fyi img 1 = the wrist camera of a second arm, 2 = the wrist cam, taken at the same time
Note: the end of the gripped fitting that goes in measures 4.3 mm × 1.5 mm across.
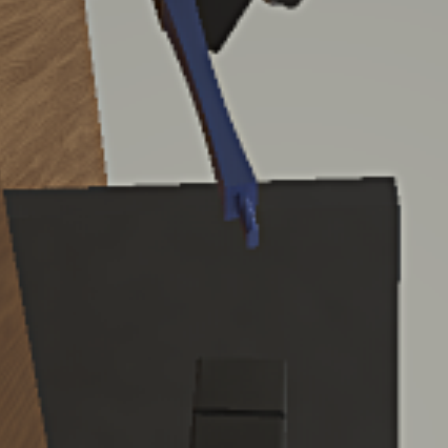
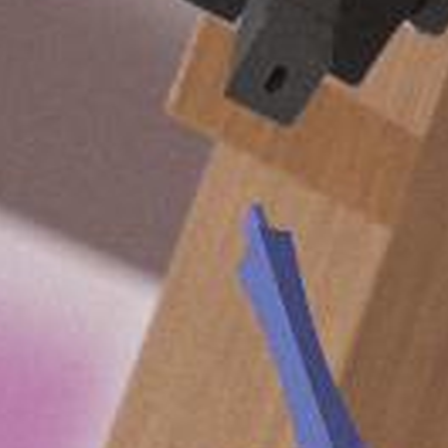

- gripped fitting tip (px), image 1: [253, 239]
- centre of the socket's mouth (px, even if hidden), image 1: [243, 392]
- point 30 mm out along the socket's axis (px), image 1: [255, 208]
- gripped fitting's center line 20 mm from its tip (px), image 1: [213, 117]
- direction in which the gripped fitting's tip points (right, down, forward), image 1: [0.28, 0.90, -0.35]
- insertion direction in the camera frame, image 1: [-0.03, 0.84, -0.54]
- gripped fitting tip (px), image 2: [251, 215]
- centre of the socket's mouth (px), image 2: [276, 80]
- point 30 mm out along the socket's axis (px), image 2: [244, 249]
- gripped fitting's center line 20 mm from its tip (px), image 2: [292, 339]
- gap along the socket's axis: 24.5 mm
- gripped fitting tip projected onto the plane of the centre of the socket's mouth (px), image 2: [276, 80]
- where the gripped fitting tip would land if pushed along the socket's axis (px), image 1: [243, 392]

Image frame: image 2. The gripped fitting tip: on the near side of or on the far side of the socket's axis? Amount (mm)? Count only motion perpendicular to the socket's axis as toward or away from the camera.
0.0 mm

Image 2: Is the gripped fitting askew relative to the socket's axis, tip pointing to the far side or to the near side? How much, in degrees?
far side, 6°

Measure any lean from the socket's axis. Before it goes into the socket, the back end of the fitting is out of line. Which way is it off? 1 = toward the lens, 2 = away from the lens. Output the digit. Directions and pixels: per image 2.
1

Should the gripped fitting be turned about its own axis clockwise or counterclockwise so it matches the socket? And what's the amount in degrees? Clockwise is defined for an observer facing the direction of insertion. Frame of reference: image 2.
Can't tell exactly from this view: probably between 9° clockwise and 22° counterclockwise. I'd look again from closer, or from another side.

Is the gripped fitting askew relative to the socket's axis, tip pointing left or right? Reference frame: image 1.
right

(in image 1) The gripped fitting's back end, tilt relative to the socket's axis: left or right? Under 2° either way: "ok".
left
